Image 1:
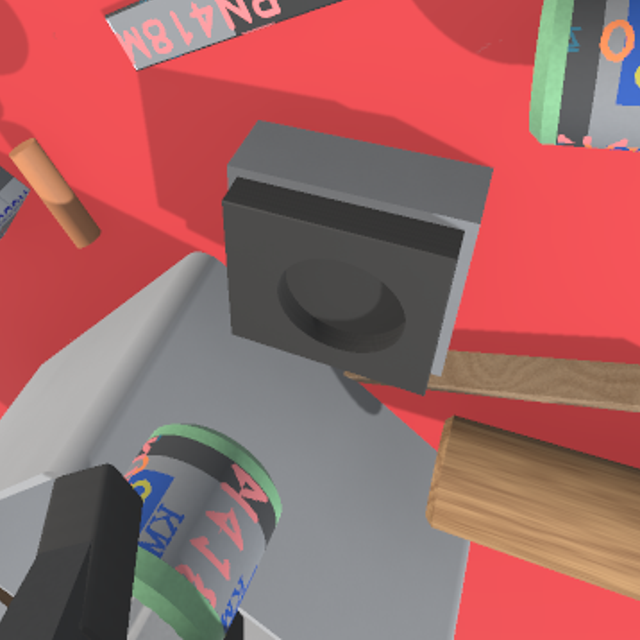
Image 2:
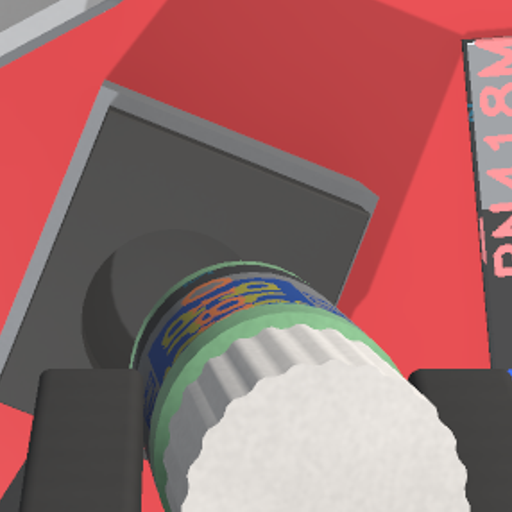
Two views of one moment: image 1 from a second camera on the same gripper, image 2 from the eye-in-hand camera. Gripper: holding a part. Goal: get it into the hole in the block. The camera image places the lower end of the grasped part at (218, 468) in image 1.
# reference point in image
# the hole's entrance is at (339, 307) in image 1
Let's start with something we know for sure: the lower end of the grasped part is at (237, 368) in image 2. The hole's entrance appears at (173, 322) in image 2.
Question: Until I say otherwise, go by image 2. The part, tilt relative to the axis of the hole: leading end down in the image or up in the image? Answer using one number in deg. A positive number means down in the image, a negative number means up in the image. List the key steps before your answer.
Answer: Leading end at (237, 368)
30 mm back along its center line: (297, 462)
If it were straight, that would be at (264, 468)
The difference has a component of 4.8 px up in the image
At about 10.88 px/mm, that's 4.8 / 10.88 = 0.4 mm
Its tail end leans asin(0.4 / 30) = 1° that way, so its leading end points down in the image
So: 1
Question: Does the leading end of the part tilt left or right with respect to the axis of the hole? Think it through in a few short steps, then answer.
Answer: Leading end at (237, 368)
30 mm back along its center line: (297, 462)
If it were straight, that would be at (264, 468)
The difference has a component of 33.4 px right
At about 10.7 px/mm, that's 33.4 / 10.7 = 3.1 mm
Its tail end leans asin(3.1 / 30) = 6° that way, so its leading end points left
So: Left
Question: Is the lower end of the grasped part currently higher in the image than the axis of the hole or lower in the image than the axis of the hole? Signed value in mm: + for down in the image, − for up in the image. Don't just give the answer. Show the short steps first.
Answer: Leading end at (237, 368), hole at (173, 322)
Gap along the axis ≈ 45.9 mm
Pushed straight in, it lands at (213, 279)
Its miss has a component of 42.1 px up in the image
Scale that way ≈ 6.35 px/mm
Offset = 42.1 / 6.35 = 6.6 mm
So: -6.6
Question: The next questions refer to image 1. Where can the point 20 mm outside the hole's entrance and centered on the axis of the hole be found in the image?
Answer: (310, 379)
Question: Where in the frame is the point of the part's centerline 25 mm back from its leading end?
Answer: (141, 602)
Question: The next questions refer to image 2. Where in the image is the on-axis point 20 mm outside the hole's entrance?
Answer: (177, 360)
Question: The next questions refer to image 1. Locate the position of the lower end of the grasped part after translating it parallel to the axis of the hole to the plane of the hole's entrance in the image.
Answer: (303, 287)
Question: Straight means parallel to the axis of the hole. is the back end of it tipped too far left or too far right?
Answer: left
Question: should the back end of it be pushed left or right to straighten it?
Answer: right
